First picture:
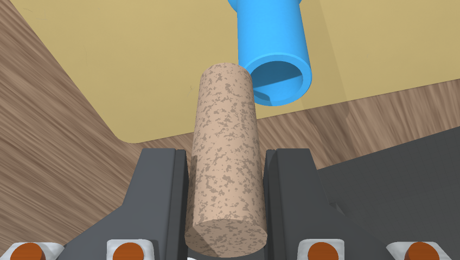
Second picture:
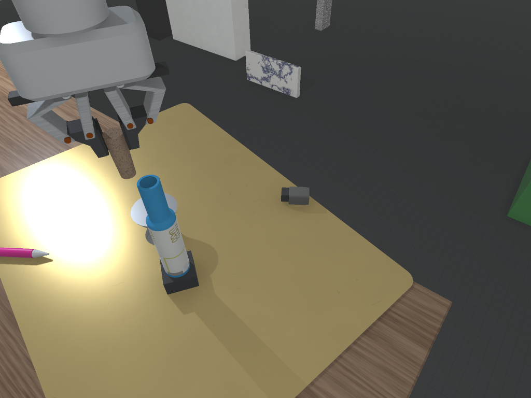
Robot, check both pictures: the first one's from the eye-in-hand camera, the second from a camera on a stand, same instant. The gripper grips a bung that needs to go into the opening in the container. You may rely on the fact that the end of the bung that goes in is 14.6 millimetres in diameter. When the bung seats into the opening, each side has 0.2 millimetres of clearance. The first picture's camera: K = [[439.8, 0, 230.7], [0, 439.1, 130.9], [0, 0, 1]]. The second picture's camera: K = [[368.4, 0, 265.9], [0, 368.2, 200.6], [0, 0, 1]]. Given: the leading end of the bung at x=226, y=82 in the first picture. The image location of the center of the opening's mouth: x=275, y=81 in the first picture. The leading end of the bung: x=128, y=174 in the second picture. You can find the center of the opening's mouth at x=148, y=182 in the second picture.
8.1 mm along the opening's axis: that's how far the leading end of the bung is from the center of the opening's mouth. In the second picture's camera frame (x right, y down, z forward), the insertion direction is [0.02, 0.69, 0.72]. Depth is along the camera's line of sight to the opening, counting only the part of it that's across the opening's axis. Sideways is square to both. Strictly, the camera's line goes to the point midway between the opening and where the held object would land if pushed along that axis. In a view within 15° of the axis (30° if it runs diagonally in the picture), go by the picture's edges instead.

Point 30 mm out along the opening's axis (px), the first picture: x=284, y=172
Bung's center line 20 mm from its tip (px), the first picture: x=226, y=145
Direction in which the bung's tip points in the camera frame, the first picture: [-0.01, -0.76, 0.65]
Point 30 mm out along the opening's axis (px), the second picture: x=138, y=154
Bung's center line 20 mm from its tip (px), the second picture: x=121, y=155
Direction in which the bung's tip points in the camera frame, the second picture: [0.02, 0.69, 0.72]
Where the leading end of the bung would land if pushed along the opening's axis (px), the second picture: x=131, y=181
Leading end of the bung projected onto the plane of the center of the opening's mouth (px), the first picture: x=226, y=60
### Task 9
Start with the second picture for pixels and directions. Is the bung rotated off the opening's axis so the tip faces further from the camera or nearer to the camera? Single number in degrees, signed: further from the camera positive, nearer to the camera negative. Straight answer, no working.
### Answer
0
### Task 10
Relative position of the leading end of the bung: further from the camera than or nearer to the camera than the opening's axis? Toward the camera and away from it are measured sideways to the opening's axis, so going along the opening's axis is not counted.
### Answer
Further
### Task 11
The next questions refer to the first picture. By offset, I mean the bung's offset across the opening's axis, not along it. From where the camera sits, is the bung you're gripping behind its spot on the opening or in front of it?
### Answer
In front
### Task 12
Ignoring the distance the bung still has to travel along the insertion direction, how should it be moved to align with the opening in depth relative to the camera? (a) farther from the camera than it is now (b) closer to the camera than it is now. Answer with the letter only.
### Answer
a
